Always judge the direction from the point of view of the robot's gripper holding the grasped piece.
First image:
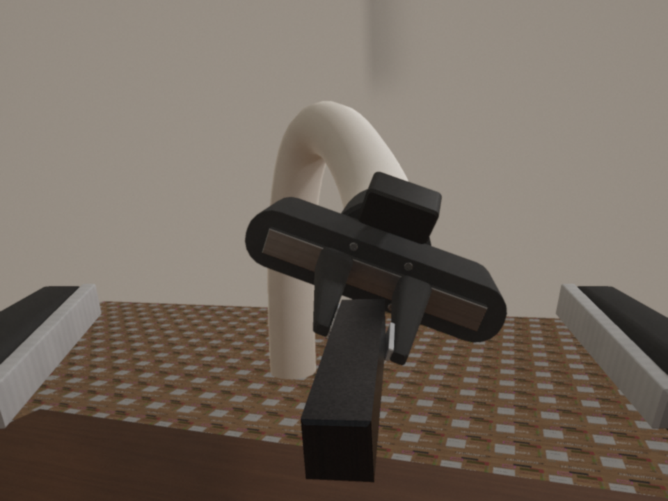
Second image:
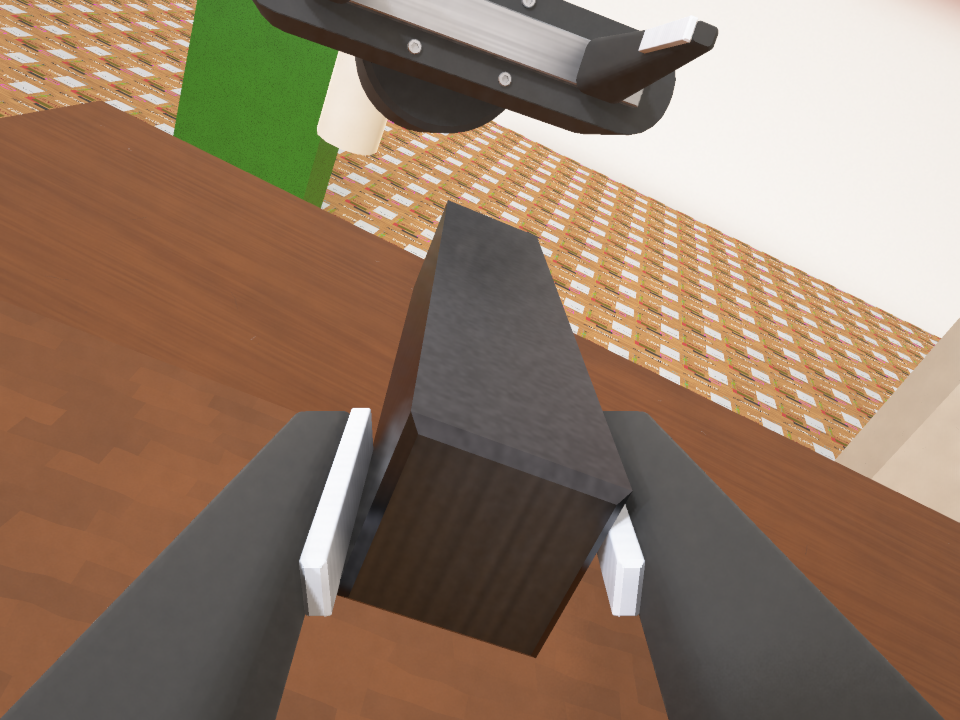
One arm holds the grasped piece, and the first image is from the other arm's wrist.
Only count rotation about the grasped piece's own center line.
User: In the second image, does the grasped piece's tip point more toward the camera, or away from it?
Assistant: Away
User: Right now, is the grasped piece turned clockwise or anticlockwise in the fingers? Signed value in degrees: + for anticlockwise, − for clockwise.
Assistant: -22
